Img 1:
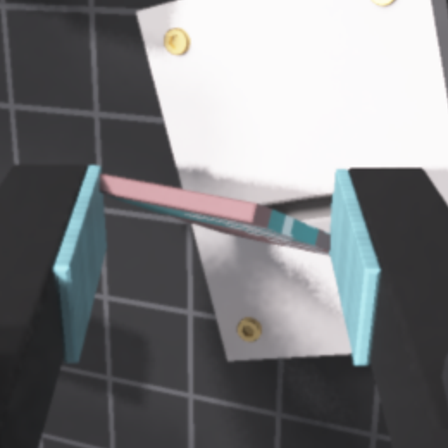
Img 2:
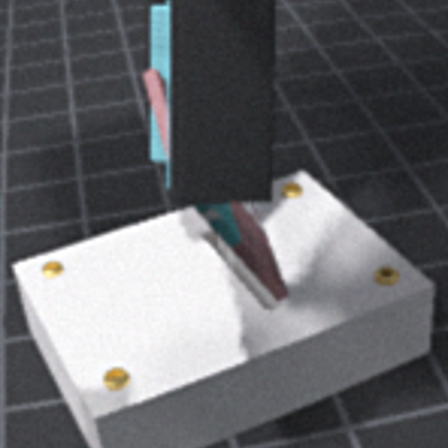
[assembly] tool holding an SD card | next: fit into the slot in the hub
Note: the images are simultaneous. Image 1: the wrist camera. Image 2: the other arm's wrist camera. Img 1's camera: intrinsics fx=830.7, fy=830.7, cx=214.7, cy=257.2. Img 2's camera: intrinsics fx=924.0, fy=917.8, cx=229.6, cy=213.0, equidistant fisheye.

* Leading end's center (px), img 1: (292, 240)
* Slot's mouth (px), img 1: (319, 208)
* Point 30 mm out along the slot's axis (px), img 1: (251, 283)
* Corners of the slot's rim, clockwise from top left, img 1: (239, 209), (402, 185), (406, 207), (244, 228)
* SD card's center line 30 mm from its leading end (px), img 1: (173, 198)
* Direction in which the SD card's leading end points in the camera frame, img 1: [0.53, 0.14, 0.84]
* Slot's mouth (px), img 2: (240, 265)
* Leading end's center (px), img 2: (263, 242)
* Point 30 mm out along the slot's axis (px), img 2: (228, 102)
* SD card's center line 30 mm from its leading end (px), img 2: (170, 130)
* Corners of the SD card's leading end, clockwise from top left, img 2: (240, 194), (250, 188), (290, 296), (278, 303)
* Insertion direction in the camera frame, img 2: [0.07, 0.83, 0.55]
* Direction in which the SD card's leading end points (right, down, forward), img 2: [0.45, 0.53, 0.72]
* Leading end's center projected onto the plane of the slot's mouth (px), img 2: (265, 269)
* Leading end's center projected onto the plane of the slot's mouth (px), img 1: (302, 229)
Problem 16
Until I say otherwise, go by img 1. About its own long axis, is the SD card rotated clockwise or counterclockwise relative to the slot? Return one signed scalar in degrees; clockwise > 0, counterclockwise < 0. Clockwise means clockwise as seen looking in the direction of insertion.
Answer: 17
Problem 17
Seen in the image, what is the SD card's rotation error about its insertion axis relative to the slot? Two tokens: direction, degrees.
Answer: clockwise 17
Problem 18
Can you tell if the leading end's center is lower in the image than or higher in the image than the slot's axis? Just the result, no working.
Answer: Lower
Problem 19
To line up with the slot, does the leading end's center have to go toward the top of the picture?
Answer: Yes
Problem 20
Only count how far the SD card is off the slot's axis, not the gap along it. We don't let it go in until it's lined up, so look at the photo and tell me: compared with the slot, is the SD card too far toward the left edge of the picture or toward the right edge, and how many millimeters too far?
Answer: Toward the left edge, 2 mm
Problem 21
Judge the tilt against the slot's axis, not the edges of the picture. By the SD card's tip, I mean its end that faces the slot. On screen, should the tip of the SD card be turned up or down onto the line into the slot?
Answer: up
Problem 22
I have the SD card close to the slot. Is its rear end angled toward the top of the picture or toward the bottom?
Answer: Top
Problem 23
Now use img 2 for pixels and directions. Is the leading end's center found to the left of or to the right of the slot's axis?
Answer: Right
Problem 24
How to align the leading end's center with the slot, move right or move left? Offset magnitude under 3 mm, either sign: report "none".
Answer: Left
